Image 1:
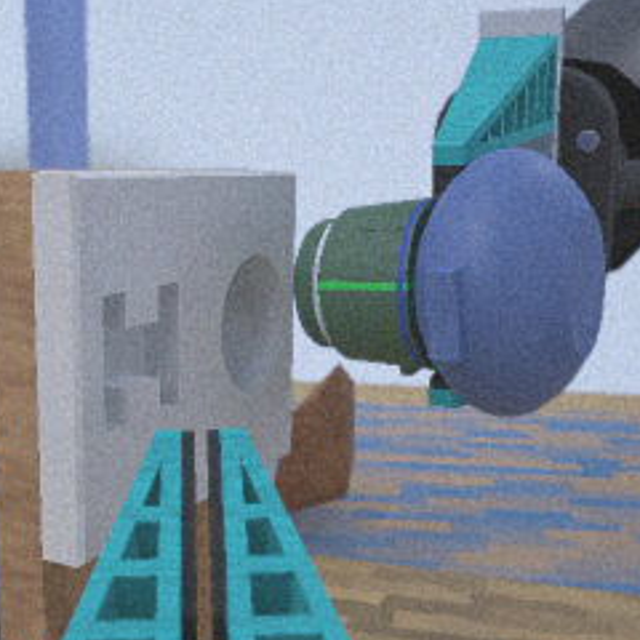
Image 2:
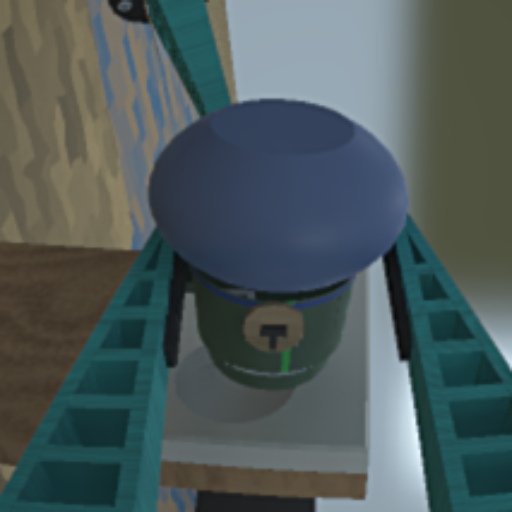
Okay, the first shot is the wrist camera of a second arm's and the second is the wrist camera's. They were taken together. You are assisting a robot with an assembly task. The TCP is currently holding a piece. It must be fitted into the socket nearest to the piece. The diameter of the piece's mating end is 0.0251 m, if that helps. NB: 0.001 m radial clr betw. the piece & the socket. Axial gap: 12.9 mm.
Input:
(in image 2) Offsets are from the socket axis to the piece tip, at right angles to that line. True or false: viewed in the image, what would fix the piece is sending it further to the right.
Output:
False
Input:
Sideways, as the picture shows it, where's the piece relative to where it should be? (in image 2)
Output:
Too far right
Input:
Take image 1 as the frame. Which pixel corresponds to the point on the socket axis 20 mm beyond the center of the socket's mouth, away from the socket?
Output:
(347, 332)
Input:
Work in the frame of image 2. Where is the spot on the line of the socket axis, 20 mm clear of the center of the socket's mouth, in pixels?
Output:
(229, 309)
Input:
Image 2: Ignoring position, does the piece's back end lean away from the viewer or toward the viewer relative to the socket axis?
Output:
Away
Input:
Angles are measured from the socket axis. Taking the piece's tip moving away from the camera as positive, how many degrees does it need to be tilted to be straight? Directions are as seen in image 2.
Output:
3°
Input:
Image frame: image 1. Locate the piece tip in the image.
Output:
(324, 283)
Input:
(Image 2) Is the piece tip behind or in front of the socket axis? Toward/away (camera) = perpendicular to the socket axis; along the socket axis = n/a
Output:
In front
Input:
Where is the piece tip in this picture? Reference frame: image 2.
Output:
(268, 351)
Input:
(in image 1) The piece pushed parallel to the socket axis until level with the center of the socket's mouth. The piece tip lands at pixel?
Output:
(265, 279)
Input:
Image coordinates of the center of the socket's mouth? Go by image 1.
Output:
(254, 323)
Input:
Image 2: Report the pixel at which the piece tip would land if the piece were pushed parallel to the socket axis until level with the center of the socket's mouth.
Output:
(270, 394)
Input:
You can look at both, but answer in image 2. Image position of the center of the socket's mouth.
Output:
(235, 377)
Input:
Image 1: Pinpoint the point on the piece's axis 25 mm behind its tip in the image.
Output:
(445, 284)
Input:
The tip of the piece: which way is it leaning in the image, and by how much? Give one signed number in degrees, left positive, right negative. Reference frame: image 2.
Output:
5°
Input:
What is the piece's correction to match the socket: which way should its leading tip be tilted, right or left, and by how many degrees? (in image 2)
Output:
Right, 5 degrees
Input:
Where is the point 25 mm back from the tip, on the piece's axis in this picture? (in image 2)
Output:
(274, 248)
